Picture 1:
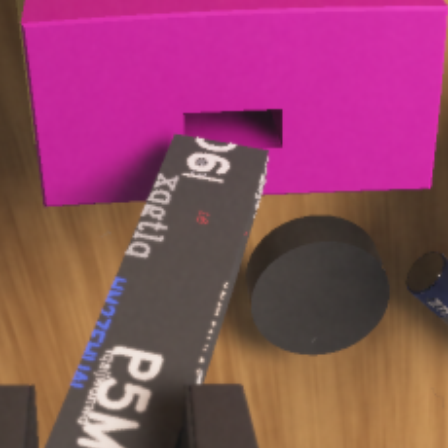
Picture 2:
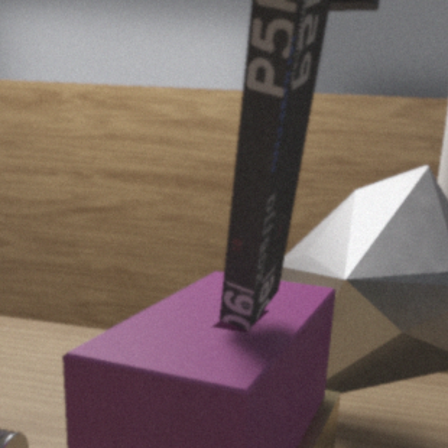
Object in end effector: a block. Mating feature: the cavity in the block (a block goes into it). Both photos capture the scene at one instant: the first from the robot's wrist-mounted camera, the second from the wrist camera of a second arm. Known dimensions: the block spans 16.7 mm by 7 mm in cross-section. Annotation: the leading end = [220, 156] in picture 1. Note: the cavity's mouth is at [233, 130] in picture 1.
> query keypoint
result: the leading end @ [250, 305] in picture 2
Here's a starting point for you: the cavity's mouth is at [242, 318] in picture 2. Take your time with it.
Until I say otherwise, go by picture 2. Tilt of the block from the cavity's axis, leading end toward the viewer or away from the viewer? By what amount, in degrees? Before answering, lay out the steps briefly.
If it were straight, the block would be seen about 73° from end-on
It's seen about 52° from end-on
Its rear end leans 73 - 52 = 21° toward the viewer, so its leading end points away from the viewer
So: 21° away
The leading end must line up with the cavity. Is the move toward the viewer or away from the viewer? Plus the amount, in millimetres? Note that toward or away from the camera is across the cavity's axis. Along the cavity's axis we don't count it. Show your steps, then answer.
Picture 2: leading end at [250, 305], cavity at [242, 318]
Picture 1: leading end at [220, 156], cavity at [233, 130]
Let g be the gap along the axis, d the offset away from picture 2's camera, and s the offset to the right in picture 2
s ≈ 1.6 mm
In picture 2 it looks 3.0 mm out along the axis: 0.95 g + 0.32 d = 3.0
In picture 1 it looks -3.2 mm across the axis (right is positive): 0.99 d + 0.14 s = -3.2
Solving: g = 4.3 mm, d = -3.5 mm
So: 3.5 mm away
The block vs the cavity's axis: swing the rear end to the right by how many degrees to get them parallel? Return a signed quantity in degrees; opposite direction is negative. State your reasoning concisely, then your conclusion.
Leading end at [250, 305]
50 mm back along its center line: [283, 71]
If it were straight, that would be at [264, 59]
The difference has a component of 17.9 px to the right
At about 5.53 px/mm, that's 17.9 / 5.53 = 3.2 mm
Its rear end leans asin(3.2 / 50) = 4° that way, so its leading end points to the left
So: -4
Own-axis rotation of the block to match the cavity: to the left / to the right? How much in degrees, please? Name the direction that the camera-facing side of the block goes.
3° right
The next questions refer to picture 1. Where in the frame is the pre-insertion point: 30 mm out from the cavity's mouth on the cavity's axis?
[254, 221]
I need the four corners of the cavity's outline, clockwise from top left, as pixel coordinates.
[183, 113], [282, 108], [282, 147], [184, 152]
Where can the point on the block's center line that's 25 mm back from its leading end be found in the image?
[186, 254]
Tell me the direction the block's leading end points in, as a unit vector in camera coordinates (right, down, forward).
[0.34, -0.75, 0.57]
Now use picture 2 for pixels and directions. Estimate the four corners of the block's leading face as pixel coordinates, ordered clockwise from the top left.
[251, 281], [278, 291], [248, 331], [218, 320]
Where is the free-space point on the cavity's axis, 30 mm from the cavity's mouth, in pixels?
[249, 185]
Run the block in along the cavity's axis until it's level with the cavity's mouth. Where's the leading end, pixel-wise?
[249, 323]
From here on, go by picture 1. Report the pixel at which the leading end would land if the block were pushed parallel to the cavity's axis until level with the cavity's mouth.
[218, 144]
